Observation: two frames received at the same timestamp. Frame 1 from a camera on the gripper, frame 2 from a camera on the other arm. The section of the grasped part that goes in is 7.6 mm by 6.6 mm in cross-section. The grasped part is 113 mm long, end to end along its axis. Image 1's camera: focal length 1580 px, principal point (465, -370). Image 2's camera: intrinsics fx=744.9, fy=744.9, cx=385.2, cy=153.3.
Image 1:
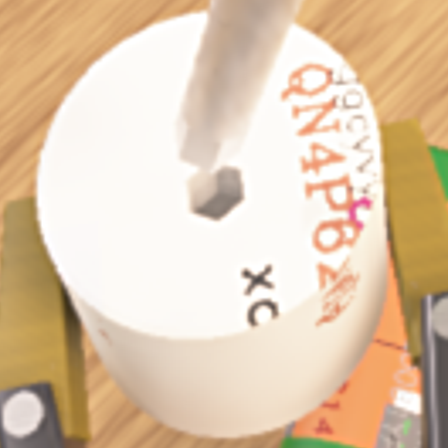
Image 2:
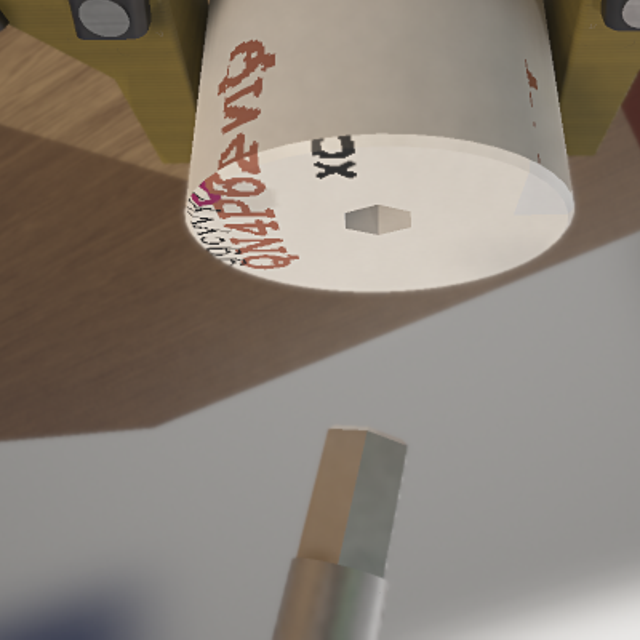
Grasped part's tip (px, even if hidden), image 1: (206, 139)
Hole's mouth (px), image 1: (214, 190)
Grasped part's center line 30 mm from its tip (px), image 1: (248, 23)
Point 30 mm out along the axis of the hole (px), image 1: (182, 68)
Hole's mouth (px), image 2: (378, 220)
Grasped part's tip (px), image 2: (369, 437)
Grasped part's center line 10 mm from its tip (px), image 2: (340, 571)
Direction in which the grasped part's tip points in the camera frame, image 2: [0.21, -0.79, 0.57]
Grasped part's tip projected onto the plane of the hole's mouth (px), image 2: (367, 203)
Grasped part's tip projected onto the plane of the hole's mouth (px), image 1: (227, 222)
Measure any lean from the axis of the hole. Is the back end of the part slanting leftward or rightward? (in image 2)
It slants leftward.
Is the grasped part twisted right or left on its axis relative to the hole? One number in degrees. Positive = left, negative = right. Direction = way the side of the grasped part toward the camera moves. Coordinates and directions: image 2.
0
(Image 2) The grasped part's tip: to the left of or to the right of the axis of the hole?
Left
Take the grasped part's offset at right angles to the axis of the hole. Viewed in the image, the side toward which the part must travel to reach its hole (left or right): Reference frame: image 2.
Right
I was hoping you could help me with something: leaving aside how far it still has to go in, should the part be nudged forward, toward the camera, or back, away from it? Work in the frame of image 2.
back
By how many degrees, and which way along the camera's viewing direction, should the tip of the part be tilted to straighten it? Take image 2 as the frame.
7° toward the camera
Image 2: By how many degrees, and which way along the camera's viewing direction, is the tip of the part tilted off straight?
7° away from the camera
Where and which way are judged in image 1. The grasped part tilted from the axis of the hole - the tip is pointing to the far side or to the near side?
Far side
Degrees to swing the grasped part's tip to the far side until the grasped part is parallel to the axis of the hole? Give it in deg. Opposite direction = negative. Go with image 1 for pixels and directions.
-9
